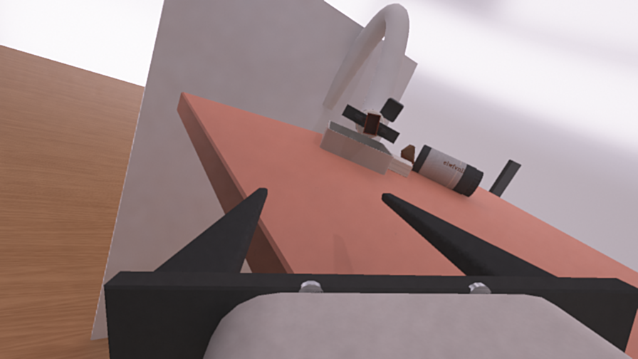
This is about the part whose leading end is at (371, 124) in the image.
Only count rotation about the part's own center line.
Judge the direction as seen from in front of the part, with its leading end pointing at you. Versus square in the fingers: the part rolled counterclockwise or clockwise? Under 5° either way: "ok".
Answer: Counterclockwise
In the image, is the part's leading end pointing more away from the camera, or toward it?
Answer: Toward
